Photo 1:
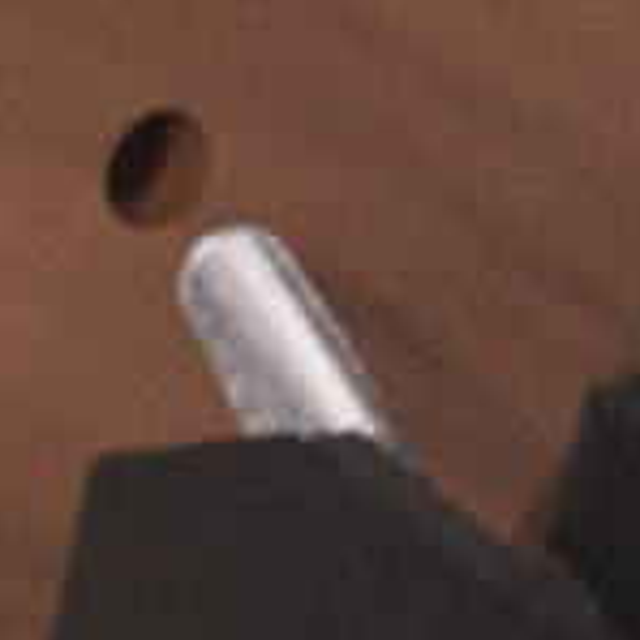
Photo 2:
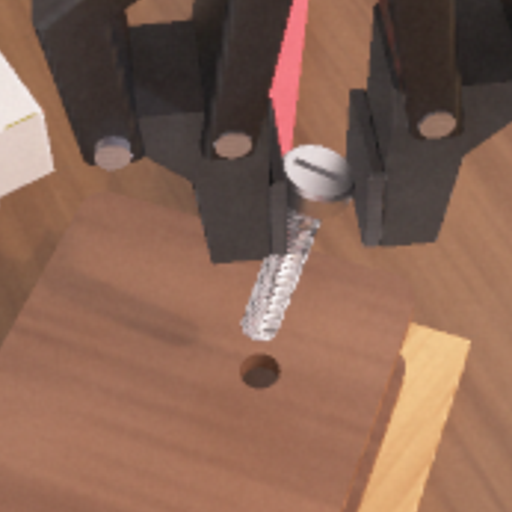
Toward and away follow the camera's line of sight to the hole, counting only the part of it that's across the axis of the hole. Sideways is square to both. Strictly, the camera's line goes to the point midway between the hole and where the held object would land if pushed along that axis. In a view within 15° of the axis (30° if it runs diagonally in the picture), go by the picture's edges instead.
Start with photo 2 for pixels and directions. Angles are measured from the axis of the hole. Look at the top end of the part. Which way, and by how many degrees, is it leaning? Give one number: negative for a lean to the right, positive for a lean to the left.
-14°
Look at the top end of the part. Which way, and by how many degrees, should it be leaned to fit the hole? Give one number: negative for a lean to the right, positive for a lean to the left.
+14°
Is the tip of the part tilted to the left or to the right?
The tip is tilted to the left.
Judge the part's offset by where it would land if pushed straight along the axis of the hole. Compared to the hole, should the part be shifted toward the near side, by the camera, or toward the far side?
Toward the near side, 2.7 mm.
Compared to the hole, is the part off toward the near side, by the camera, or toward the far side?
Toward the far side, 2.7 mm.
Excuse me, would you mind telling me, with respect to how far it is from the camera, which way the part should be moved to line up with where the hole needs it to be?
Nearer the camera
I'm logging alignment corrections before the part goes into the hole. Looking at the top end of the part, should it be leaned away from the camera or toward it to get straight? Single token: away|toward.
toward
